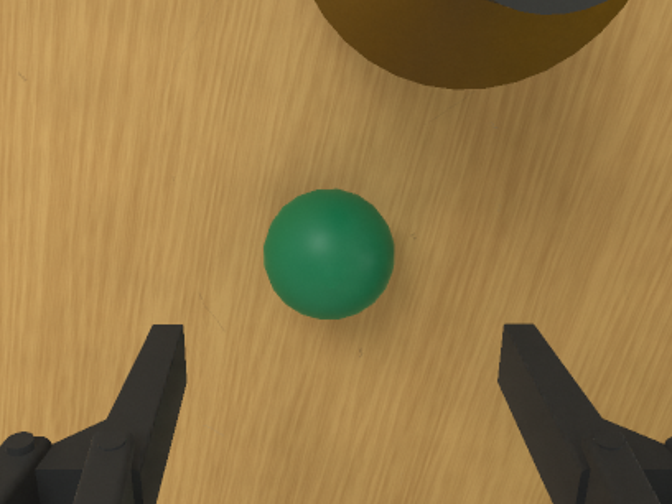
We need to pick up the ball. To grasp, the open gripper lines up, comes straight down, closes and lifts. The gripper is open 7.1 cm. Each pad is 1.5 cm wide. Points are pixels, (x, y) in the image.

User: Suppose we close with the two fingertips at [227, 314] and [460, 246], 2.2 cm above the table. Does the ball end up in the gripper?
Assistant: Yes
